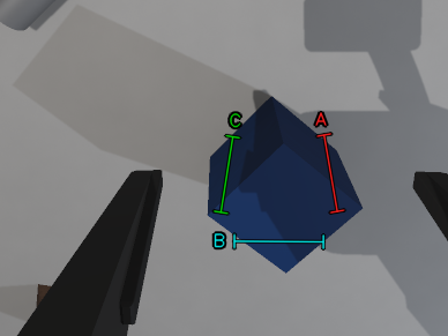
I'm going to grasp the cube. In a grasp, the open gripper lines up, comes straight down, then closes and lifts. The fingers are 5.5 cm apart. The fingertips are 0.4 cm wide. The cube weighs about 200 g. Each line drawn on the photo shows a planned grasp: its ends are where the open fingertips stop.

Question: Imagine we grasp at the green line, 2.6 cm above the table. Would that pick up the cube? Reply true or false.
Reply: false
